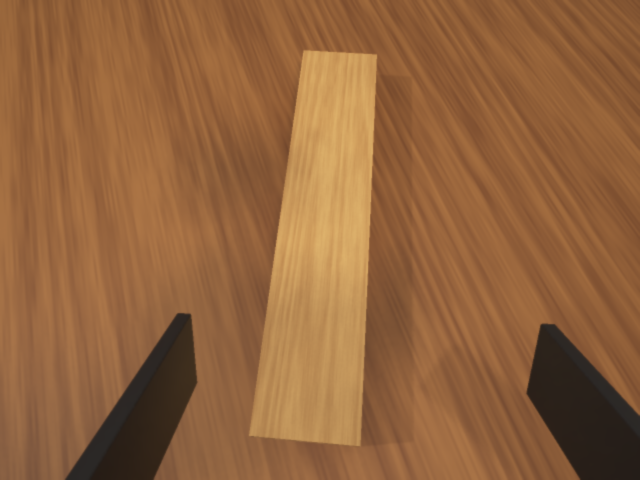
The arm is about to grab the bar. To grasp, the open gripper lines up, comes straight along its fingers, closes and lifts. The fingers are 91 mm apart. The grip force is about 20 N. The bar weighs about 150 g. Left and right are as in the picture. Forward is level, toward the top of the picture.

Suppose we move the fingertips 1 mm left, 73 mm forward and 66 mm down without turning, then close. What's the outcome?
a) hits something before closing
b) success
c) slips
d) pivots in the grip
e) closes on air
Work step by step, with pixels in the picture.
Open fingertips: (248, 224) and (439, 229)
Their height above the table: 29 mm
Way in: clear.
The fingers overlap it by 9 mm from their tips.
Width at the pads: 43 mm
Once gripped, the pads press on it head-on.
Weight: about 150 g
Center of mass: (325, 219)
The pads can hold that.
Answer: b
